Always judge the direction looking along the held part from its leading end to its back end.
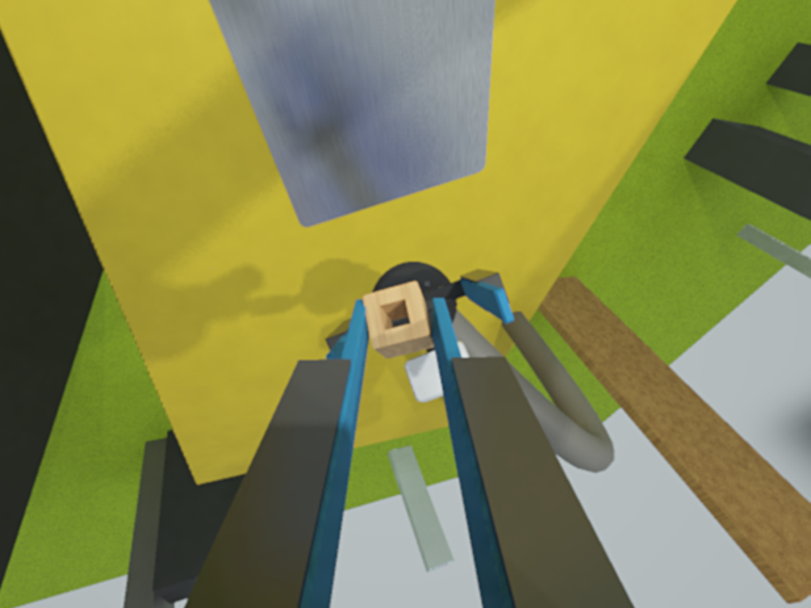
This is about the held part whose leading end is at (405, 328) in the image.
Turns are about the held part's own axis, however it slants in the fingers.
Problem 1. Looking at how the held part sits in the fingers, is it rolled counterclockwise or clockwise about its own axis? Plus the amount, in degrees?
11° clockwise
